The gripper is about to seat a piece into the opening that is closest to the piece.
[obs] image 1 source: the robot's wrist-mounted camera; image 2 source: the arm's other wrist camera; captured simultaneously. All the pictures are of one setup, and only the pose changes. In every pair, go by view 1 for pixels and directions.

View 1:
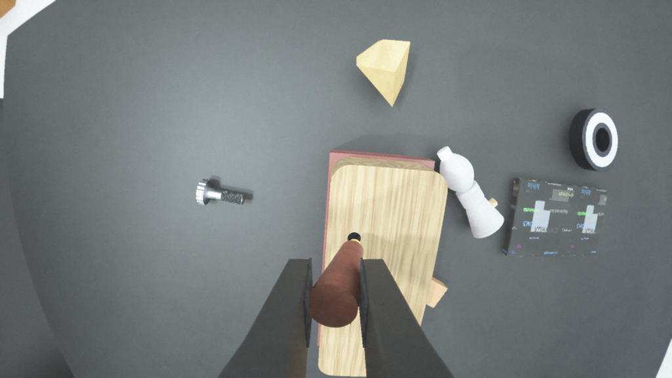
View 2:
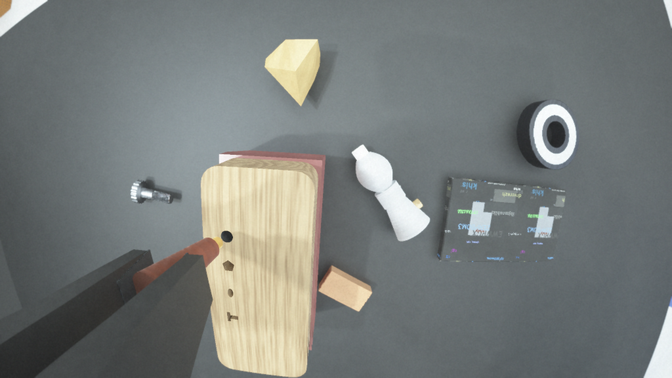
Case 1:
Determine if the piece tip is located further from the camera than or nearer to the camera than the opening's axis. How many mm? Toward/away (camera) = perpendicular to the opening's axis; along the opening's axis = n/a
Nearer, 1.1 mm
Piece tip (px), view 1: x=354, y=244

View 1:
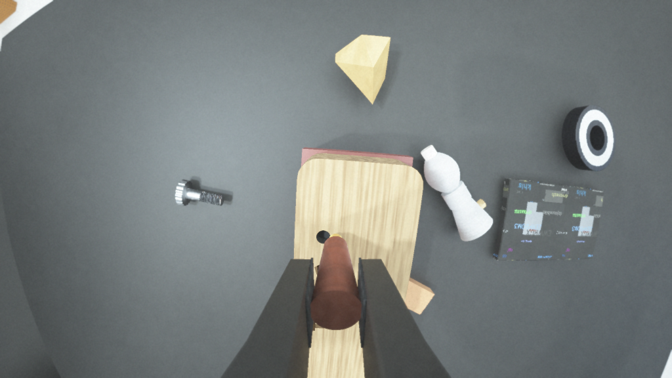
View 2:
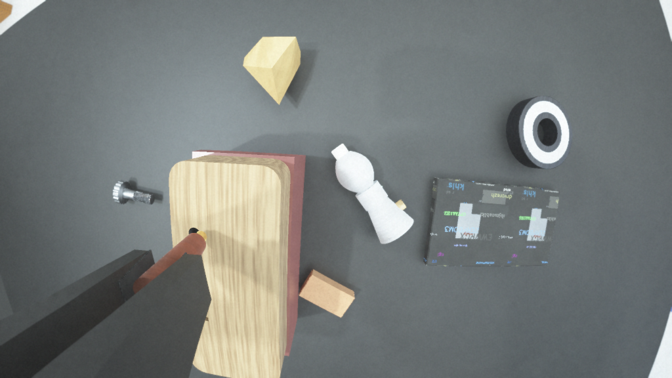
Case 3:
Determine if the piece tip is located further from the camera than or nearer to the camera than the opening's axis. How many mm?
Nearer, 0.4 mm
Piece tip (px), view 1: x=335, y=239

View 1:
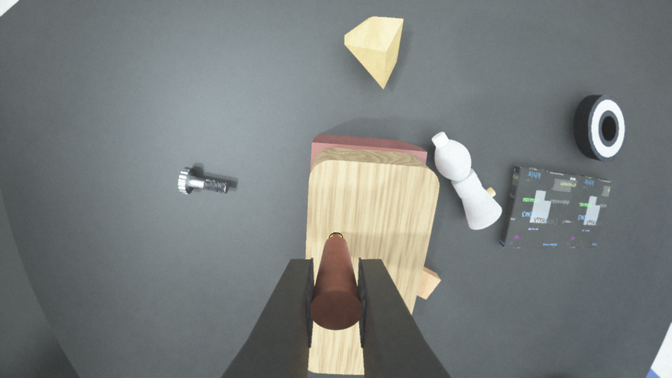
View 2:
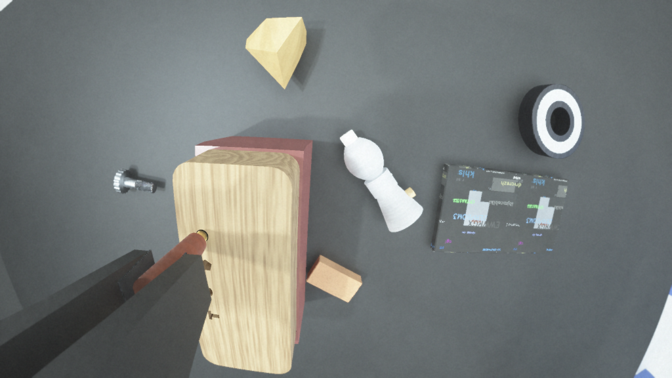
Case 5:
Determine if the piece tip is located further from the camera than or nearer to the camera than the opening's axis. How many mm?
0.0 mm
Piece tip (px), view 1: x=336, y=238
